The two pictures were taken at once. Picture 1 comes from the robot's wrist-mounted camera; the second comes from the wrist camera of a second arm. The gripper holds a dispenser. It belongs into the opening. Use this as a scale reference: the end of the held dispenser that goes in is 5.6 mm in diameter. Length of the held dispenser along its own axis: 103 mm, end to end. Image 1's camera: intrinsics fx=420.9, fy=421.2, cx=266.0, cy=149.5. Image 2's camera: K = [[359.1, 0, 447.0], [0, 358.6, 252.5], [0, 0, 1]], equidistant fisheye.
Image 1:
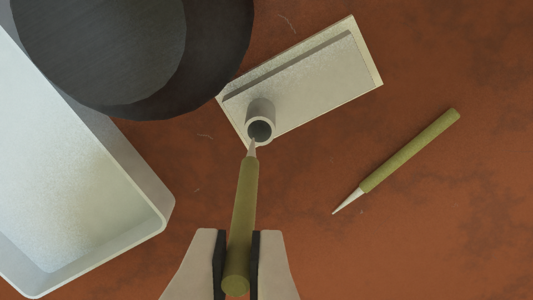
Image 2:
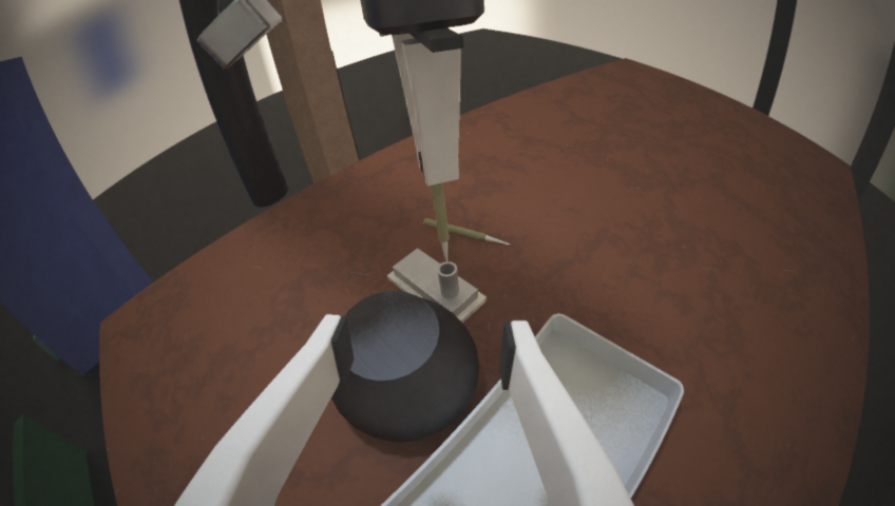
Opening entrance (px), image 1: (259, 131)
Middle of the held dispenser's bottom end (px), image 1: (253, 138)
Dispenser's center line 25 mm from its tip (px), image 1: (250, 161)
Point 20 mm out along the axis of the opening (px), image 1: (258, 147)
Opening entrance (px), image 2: (447, 268)
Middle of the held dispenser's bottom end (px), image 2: (447, 263)
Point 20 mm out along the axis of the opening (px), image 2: (445, 252)
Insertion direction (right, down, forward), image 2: [0.09, 0.69, 0.71]
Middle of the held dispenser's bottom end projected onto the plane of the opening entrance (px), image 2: (448, 271)
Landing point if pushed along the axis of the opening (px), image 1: (254, 131)
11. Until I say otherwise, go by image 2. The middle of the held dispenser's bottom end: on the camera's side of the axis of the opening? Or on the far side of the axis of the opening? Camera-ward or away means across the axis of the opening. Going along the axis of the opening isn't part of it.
Camera's side
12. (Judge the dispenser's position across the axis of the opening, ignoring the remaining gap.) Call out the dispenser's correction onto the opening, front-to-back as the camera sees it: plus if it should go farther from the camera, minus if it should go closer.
+2.7 mm
